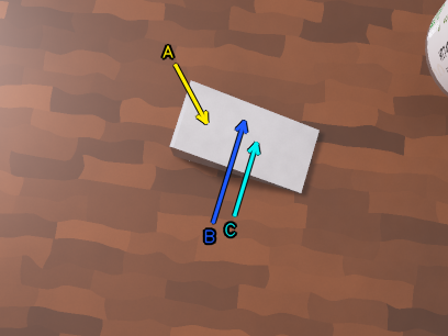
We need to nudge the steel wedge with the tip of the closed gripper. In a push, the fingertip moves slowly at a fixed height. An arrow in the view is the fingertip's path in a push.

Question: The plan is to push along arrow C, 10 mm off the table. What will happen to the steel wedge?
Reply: It slides, and turns counterclockwise by about 35° (seen from above).
